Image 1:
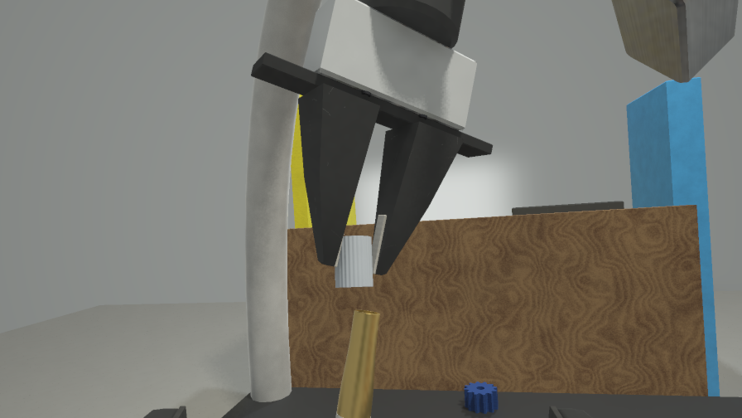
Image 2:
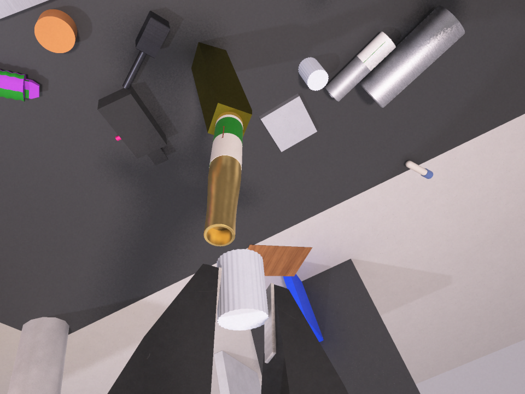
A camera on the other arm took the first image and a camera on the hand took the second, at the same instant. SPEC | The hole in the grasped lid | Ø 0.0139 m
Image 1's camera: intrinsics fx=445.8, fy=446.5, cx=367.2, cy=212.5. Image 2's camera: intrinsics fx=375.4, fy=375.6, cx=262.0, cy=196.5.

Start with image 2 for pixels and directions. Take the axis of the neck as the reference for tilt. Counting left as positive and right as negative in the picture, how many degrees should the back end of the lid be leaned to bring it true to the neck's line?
5°

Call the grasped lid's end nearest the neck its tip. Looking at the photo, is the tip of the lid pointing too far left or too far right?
It's pointing too far left.

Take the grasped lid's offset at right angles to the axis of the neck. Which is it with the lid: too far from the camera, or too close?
Too far from the camera, 3 mm.

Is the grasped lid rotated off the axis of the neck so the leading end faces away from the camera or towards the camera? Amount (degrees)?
Towards, 9°

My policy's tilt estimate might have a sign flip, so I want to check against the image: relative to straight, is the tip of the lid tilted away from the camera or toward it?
The tip is tilted toward the camera.

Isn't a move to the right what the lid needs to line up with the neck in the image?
No

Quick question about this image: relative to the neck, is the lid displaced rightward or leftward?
It's displaced rightward.
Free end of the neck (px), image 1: [367, 311]
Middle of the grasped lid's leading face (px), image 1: [354, 287]
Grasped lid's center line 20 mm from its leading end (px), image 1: [353, 246]
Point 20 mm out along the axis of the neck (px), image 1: [372, 272]
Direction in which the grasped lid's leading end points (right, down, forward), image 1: [0.04, 0.99, -0.16]
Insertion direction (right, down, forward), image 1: [-0.13, 0.98, -0.11]
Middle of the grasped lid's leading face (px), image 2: [239, 261]
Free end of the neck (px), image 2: [219, 235]
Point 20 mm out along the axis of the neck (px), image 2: [216, 273]
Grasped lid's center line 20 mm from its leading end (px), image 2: [242, 308]
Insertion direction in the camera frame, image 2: [-0.02, -0.63, 0.78]
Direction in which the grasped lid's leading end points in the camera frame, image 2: [-0.09, -0.75, 0.66]
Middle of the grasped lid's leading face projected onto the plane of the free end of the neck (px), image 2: [240, 241]
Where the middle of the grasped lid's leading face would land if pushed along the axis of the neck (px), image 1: [351, 310]
